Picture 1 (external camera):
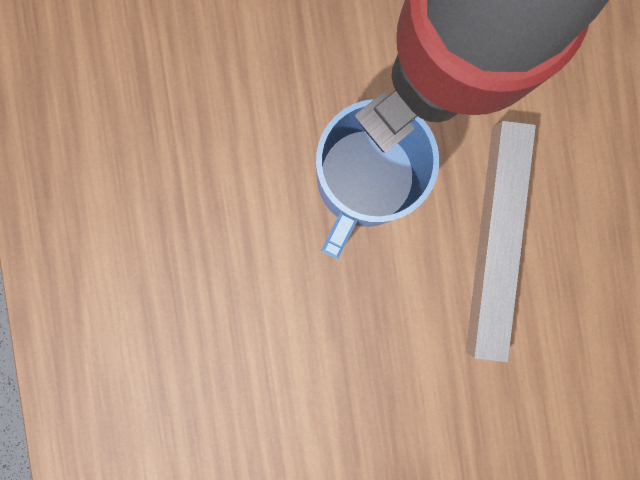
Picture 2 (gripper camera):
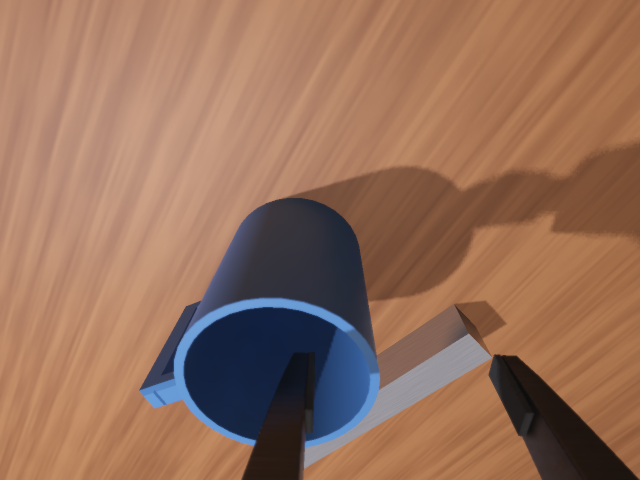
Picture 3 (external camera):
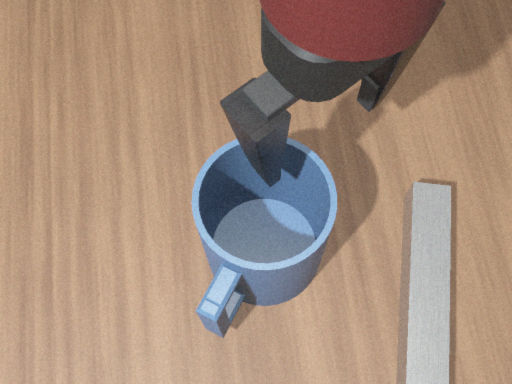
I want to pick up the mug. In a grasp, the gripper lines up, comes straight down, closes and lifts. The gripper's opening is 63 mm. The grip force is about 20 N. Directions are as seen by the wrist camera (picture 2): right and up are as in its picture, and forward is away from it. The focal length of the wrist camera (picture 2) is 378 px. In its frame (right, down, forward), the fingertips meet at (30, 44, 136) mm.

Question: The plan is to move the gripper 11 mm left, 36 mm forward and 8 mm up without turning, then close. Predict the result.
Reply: It's held firmly, and lifts cleanly.

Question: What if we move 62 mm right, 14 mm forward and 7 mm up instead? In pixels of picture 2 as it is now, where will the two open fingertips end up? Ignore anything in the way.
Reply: (471, 332) and (631, 334)

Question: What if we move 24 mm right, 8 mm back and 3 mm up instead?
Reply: (384, 360) and (572, 363)

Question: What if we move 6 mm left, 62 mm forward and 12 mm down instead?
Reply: (306, 347) and (426, 348)
